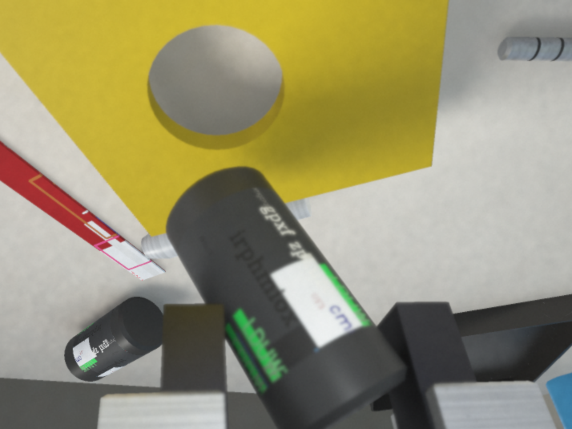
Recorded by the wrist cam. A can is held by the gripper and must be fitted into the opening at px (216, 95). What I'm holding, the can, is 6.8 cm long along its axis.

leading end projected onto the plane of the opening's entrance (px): [213, 157]
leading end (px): [215, 206]
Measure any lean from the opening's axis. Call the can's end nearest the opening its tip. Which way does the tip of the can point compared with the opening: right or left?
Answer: Left
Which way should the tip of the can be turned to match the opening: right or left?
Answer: Right
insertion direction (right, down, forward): [-0.06, -0.86, 0.51]
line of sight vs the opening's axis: 34.9°
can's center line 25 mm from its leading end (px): [257, 271]
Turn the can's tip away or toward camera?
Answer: away
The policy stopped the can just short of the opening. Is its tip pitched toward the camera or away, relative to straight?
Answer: Its tip is pitched toward the camera.
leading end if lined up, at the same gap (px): [219, 147]
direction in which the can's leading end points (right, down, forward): [-0.49, -0.78, 0.38]
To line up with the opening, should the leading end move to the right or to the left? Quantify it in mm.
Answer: 1.8 mm right
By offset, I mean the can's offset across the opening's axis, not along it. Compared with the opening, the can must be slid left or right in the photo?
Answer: Right
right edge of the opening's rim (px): [284, 94]
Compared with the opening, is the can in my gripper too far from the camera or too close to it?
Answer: It's too far from the camera.
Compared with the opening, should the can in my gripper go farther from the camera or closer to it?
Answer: It should go closer to the camera.
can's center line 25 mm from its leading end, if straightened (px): [217, 278]
